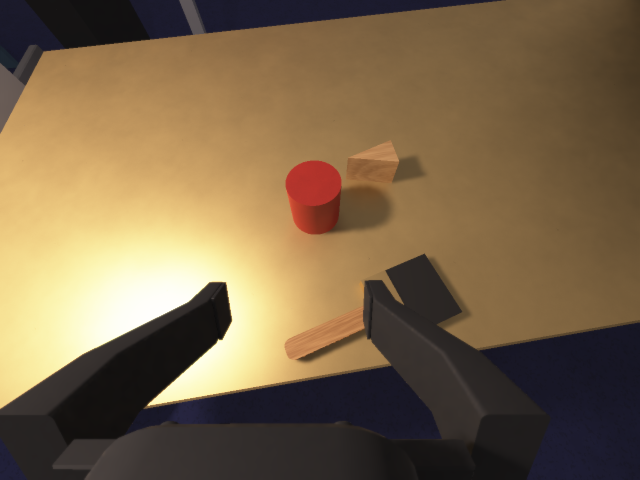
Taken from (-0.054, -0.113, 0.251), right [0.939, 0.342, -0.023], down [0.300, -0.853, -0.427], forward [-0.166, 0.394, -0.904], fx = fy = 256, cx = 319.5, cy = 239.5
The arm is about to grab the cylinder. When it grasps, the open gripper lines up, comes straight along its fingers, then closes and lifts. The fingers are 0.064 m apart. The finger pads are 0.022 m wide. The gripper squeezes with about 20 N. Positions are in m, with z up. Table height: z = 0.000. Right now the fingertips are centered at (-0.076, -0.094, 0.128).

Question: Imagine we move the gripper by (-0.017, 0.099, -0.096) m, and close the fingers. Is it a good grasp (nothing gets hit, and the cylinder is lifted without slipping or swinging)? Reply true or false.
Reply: false

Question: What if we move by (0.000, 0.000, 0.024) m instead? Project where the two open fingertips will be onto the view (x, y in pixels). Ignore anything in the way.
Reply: (208, 288) and (371, 287)

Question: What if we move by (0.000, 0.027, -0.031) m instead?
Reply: (267, 271) and (369, 270)

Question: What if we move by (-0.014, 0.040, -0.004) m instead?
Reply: (244, 227) and (358, 226)

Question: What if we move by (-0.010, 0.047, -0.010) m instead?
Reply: (258, 224) and (366, 222)

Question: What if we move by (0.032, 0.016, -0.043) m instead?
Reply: (309, 309) and (410, 308)

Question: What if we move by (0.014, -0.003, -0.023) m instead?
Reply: (263, 324) and (381, 323)

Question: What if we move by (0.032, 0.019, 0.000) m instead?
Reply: (306, 286) and (438, 285)

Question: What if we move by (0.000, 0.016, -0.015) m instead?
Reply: (252, 280) and (367, 279)
